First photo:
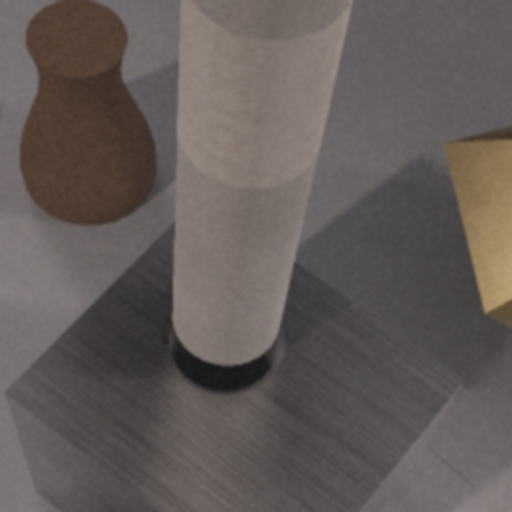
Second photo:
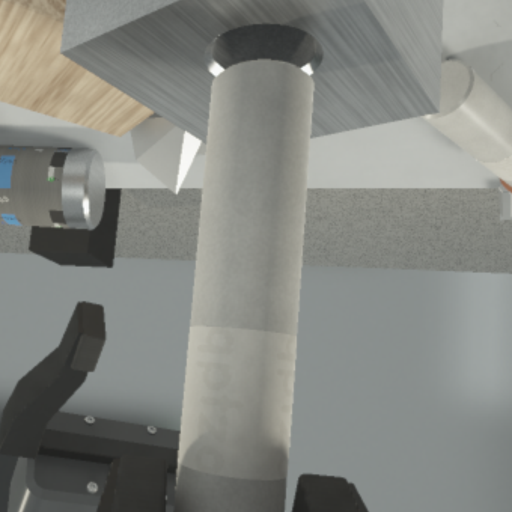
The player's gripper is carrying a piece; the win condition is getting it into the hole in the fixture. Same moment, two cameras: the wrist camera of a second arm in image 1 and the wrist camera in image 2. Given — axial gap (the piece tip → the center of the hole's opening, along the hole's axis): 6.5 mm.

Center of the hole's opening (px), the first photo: [223, 339]
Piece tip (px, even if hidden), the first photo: [226, 319]
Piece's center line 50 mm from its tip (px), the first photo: [245, 159]
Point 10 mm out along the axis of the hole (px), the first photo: [226, 314]
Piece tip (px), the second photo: [262, 83]
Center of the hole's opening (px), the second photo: [262, 58]
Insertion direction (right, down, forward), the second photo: [0.10, -0.99, 0.13]
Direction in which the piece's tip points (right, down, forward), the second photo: [0.10, -0.99, 0.12]
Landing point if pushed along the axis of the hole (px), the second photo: [264, 56]
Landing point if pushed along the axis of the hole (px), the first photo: [224, 335]
